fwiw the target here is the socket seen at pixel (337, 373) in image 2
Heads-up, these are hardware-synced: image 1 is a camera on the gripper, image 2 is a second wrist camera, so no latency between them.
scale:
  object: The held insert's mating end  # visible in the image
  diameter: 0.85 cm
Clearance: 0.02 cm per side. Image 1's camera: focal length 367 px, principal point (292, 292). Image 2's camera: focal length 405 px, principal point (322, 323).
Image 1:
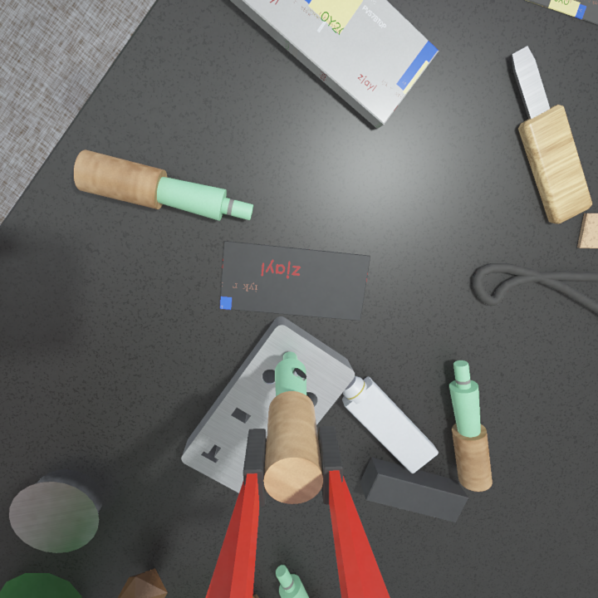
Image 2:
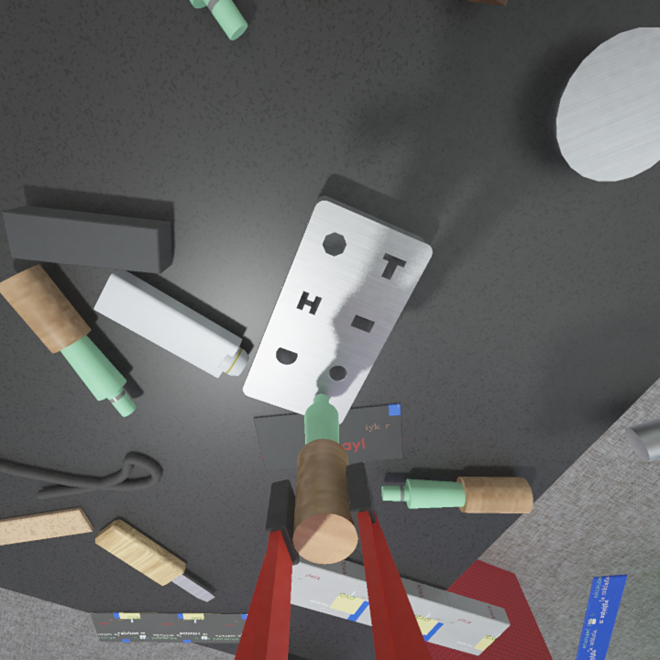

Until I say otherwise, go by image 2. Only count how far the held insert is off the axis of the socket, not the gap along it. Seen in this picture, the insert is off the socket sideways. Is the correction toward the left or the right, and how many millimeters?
Toward the right, 9.0 mm
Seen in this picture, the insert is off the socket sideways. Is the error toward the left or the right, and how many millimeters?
Toward the left, 9.0 mm
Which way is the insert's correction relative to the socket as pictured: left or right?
Right
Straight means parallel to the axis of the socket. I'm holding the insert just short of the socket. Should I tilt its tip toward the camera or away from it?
Toward the camera.
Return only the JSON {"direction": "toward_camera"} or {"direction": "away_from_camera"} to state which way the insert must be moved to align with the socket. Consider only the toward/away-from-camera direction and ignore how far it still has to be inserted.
{"direction": "toward_camera"}
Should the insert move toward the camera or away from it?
toward
